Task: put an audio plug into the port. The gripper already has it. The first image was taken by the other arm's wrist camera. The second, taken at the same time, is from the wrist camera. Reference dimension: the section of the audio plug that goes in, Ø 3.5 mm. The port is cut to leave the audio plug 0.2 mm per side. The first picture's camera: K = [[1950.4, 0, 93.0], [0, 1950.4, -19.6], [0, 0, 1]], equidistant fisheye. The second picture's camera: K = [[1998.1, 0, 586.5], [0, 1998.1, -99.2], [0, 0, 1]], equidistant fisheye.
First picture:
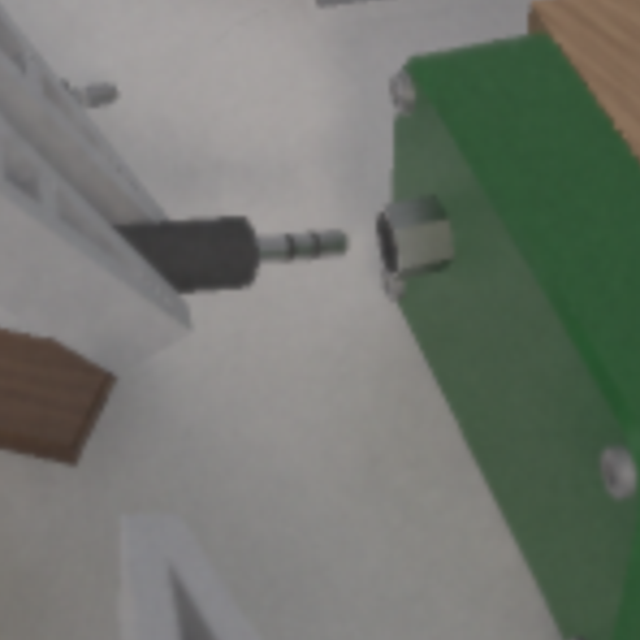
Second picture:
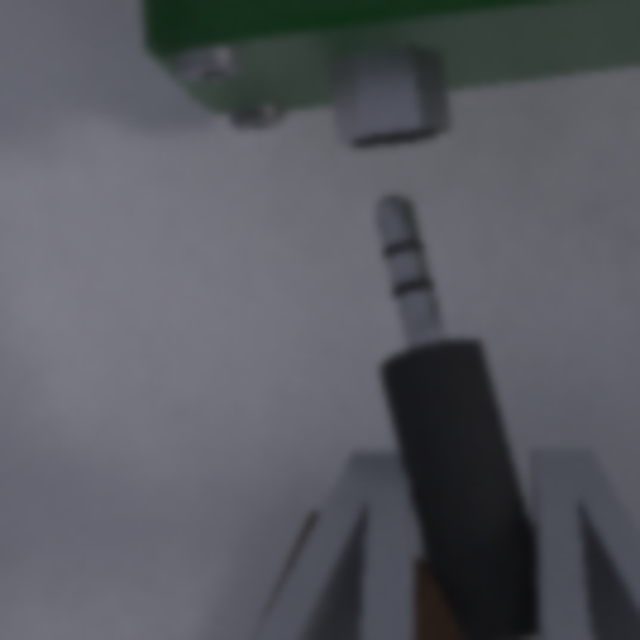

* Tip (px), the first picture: (344, 242)
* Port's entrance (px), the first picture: (387, 243)
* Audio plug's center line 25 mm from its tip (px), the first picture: (158, 258)
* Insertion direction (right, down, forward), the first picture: [0.98, -0.17, 0.15]
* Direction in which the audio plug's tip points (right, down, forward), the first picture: [0.93, -0.02, 0.38]
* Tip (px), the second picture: (391, 201)
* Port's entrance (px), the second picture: (394, 138)
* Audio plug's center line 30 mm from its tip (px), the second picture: (479, 543)
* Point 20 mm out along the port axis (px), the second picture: (425, 372)
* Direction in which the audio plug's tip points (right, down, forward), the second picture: [-0.26, -0.85, 0.45]
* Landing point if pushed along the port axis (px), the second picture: (383, 138)
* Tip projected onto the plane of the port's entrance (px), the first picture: (385, 234)
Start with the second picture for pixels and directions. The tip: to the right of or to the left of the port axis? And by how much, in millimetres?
Left, 1 mm
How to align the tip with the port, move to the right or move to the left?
Right
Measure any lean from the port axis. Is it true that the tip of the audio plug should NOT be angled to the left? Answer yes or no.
yes
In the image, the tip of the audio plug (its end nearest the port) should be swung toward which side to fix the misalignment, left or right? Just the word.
right
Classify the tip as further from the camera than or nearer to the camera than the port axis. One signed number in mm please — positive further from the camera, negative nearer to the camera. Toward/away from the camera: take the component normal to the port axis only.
-1
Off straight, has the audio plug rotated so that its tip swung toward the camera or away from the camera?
Away from the camera
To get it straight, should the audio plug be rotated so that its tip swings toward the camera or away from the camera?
Toward the camera
